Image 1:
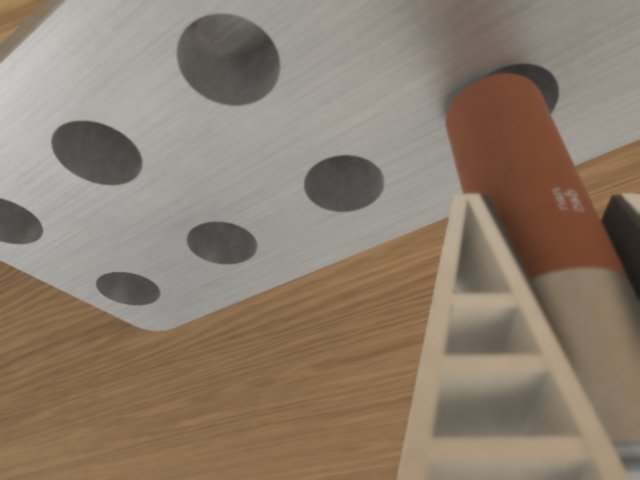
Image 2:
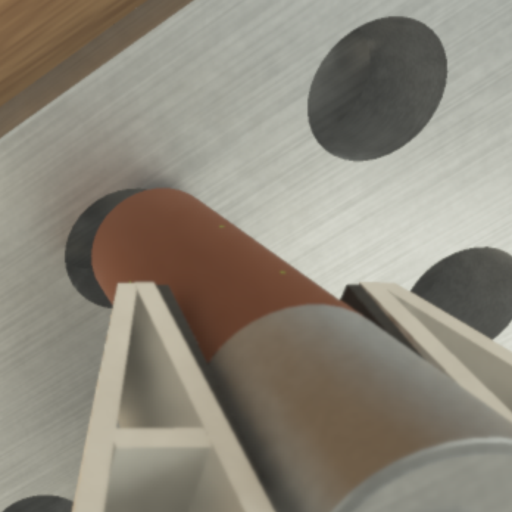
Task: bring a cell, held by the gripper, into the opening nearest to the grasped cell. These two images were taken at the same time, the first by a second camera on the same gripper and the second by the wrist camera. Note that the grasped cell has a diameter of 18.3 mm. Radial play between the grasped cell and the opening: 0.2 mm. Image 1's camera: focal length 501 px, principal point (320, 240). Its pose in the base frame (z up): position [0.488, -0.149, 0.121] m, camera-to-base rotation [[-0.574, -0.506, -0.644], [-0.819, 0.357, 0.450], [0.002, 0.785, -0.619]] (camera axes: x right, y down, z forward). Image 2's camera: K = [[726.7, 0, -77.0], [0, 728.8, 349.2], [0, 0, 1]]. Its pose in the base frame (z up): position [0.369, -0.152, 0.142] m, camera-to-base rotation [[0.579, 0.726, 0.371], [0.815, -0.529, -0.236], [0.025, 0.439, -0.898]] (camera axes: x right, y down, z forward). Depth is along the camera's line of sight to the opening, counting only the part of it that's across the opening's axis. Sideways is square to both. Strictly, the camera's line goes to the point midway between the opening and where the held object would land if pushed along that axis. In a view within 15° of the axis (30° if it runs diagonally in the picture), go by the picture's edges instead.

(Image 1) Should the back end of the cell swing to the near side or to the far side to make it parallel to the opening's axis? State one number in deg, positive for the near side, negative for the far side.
0.4
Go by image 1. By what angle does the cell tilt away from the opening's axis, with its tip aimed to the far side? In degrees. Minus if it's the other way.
-0.4
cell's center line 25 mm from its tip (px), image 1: (526, 208)
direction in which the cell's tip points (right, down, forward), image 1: [-0.01, -0.79, 0.62]
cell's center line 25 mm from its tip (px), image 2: (218, 317)
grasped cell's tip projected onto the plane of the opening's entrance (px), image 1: (490, 108)
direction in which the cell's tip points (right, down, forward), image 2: [-0.01, -0.44, 0.90]
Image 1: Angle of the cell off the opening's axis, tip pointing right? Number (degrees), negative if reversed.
-0.4
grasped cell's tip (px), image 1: (492, 113)
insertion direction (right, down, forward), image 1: [0.00, -0.79, 0.62]
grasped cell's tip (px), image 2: (153, 249)
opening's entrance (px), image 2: (127, 251)
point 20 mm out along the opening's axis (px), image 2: (172, 302)
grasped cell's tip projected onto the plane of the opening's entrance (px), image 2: (150, 246)
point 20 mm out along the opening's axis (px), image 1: (535, 177)
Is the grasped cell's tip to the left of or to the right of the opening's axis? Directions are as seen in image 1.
left
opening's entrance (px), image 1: (508, 105)
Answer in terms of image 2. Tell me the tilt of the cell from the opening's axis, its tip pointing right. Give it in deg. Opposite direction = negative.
0.6
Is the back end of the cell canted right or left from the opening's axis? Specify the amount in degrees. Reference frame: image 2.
0.6° left
